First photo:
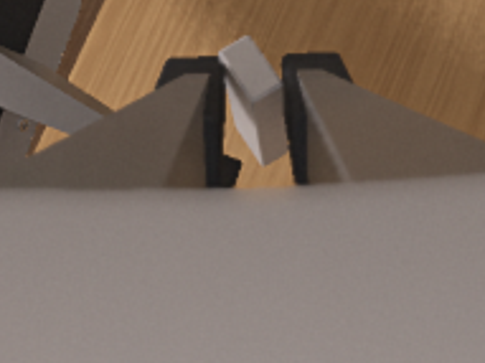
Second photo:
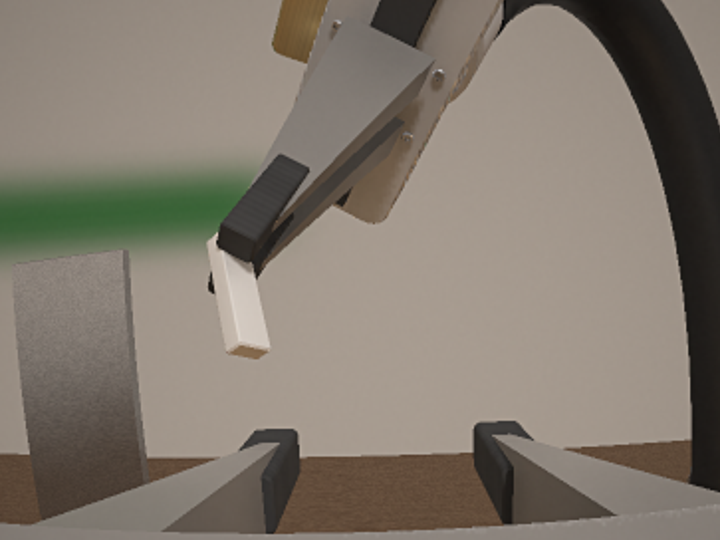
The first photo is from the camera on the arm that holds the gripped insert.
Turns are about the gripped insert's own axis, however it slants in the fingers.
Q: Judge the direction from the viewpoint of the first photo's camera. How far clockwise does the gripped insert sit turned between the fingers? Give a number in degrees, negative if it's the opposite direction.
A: -30
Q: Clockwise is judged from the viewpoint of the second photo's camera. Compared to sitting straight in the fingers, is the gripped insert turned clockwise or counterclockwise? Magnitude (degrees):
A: Clockwise, 30 degrees
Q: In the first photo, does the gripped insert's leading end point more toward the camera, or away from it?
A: Away
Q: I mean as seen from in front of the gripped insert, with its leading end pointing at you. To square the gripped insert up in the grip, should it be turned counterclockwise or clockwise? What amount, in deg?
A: Counterclockwise, 30 degrees
